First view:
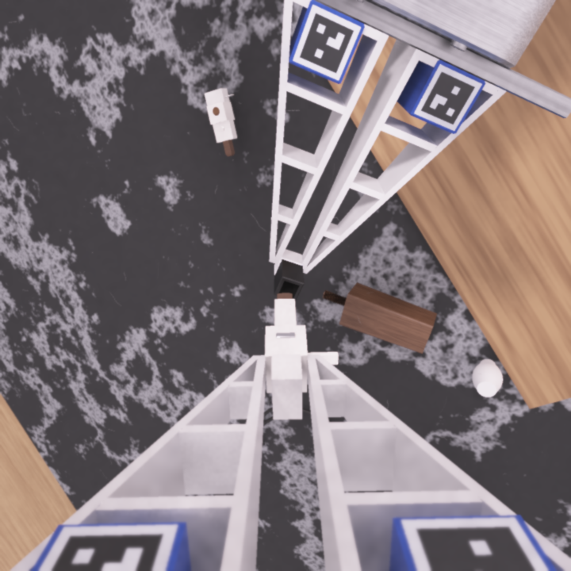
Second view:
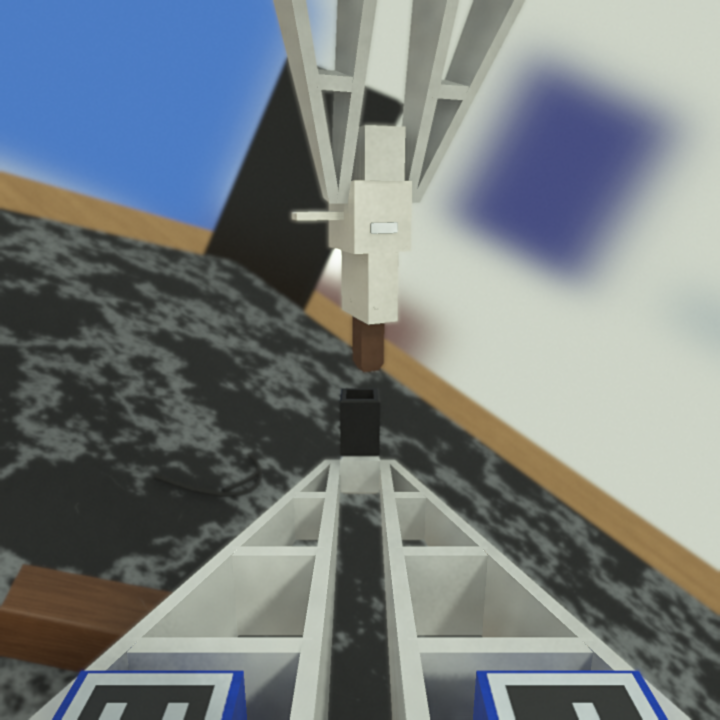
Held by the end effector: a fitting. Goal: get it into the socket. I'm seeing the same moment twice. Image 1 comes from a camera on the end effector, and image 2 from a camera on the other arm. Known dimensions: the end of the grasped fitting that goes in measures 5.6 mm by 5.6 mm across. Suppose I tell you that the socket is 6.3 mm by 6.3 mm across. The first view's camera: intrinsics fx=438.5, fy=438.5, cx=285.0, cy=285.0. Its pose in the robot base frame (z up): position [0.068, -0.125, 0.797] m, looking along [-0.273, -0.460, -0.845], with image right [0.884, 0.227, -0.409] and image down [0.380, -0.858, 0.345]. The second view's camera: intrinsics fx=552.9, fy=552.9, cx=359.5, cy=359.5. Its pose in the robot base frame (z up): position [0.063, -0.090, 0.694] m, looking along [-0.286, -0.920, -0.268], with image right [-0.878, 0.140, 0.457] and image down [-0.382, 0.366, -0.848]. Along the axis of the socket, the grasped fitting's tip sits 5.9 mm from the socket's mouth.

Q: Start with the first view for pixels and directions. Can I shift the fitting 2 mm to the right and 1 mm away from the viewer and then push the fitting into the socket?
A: Not yet. Roll the fitting 22.2° clockwise, as seen from its rear end. Then make that move, and slide it straight in.
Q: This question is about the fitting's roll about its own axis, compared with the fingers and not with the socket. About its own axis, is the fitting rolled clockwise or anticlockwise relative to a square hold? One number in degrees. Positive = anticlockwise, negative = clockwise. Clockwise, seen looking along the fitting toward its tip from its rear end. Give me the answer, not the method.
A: 0.0
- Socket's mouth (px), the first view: (289, 289)
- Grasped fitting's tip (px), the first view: (284, 297)
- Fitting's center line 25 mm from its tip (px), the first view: (285, 340)
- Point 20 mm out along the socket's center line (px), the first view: (290, 321)
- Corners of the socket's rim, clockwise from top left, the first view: (284, 280), (299, 285), (293, 298), (278, 293)
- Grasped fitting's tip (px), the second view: (368, 369)
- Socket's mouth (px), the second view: (360, 393)
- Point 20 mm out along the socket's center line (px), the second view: (360, 308)
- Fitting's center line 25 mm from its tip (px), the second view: (368, 258)
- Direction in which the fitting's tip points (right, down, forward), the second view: [0.00, 0.96, 0.29]
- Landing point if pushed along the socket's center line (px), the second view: (368, 393)
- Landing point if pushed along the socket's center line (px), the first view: (284, 288)
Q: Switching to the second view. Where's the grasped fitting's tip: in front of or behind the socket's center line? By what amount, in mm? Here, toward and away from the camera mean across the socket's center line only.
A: 0 mm
